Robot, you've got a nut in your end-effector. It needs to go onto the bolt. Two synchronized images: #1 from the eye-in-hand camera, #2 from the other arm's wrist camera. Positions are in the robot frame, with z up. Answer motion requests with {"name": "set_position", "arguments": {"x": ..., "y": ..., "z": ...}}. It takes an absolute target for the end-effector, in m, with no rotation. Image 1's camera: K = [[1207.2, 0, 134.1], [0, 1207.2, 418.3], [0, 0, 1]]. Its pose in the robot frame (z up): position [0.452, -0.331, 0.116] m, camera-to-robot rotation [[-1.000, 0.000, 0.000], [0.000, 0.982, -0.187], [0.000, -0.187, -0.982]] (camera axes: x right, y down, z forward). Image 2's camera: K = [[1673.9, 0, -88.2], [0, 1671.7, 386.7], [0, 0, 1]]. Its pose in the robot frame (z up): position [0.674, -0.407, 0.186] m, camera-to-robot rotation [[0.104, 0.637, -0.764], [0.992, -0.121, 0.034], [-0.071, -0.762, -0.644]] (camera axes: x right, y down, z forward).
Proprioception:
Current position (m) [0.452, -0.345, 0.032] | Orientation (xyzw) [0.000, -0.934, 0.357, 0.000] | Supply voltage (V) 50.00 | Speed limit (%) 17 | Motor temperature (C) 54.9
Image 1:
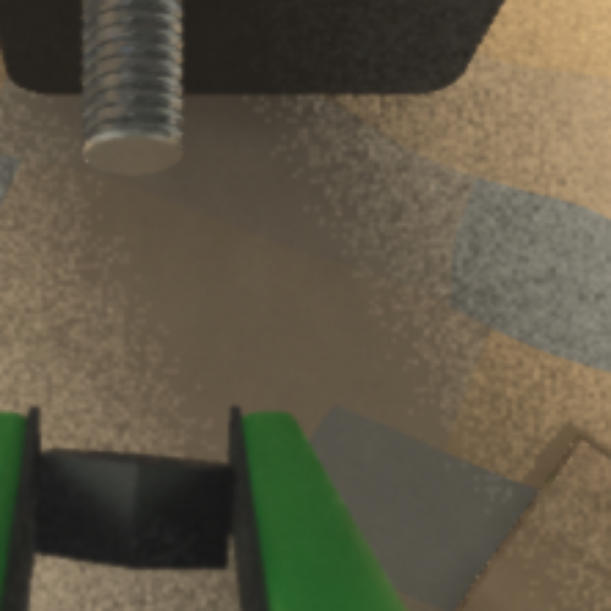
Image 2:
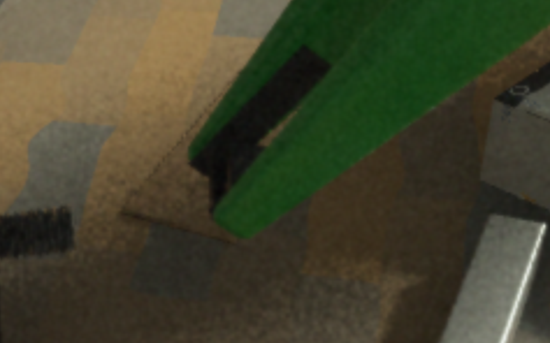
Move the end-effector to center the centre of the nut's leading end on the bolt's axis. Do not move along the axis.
{"name": "set_position", "arguments": {"x": 0.452, "y": -0.345, "z": 0.027}}
